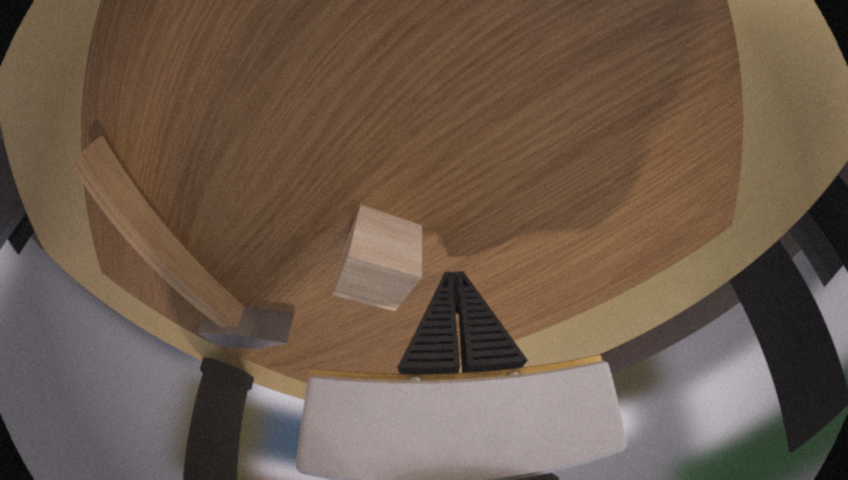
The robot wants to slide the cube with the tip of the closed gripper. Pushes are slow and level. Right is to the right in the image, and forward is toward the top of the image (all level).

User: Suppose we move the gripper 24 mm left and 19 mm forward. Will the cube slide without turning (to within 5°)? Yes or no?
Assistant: No

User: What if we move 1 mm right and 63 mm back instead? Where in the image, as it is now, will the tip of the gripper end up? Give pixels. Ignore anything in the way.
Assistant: (446, 332)

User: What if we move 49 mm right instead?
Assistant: (548, 273)

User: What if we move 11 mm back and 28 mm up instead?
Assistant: (455, 339)

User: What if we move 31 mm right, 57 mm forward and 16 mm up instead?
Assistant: (564, 204)

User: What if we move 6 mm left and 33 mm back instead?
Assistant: (438, 310)
